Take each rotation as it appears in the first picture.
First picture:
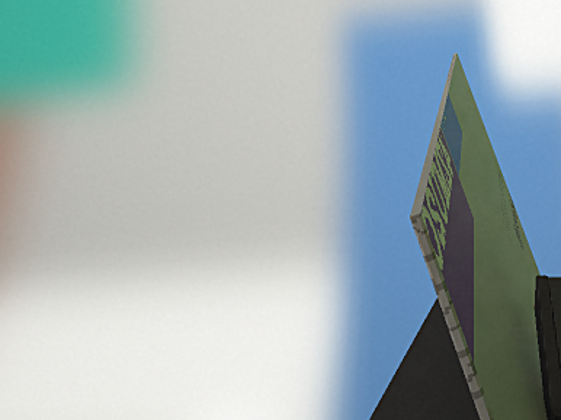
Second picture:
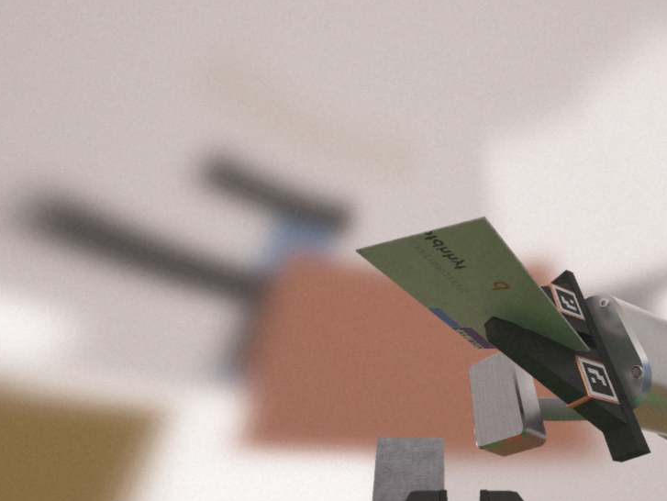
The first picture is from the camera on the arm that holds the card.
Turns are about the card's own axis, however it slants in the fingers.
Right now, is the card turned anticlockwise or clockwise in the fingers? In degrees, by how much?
21 degrees anticlockwise
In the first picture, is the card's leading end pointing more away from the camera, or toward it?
Away
